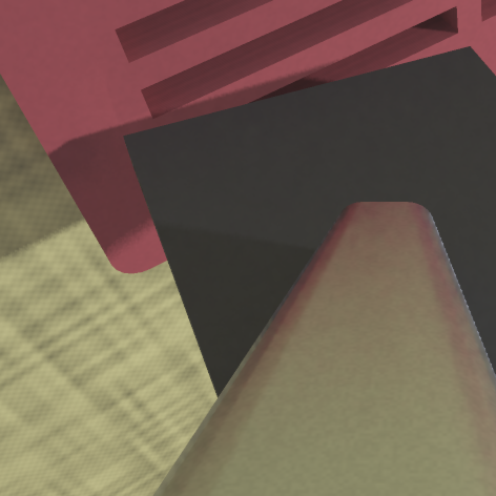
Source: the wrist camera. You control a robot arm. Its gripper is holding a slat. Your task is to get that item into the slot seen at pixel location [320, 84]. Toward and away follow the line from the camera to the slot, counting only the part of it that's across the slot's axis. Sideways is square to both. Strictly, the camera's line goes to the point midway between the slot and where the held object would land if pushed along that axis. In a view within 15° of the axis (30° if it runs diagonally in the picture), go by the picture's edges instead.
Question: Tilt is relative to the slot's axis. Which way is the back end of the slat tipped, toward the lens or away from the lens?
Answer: Toward the lens
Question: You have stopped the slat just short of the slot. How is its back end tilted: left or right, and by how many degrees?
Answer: Left, 5°
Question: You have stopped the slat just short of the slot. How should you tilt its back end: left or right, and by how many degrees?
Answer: Right, 5°
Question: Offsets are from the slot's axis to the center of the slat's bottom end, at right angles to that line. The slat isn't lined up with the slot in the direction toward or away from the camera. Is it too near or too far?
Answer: Too near
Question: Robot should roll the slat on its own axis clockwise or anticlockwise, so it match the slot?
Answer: anticlockwise
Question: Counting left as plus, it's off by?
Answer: 2 mm
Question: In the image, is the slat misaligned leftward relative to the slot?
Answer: Yes
